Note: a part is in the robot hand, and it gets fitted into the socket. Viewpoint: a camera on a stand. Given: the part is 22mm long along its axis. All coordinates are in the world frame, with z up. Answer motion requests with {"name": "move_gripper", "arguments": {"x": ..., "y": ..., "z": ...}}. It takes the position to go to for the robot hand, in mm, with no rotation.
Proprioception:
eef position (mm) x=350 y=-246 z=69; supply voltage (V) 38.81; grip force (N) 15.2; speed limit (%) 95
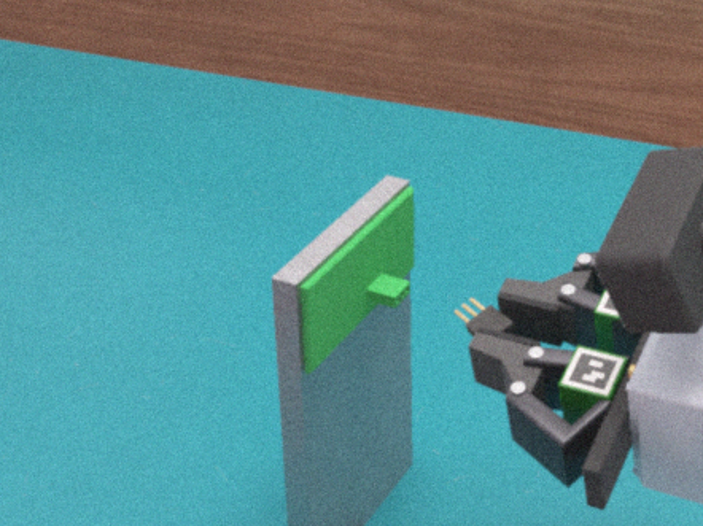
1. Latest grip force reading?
15.2 N
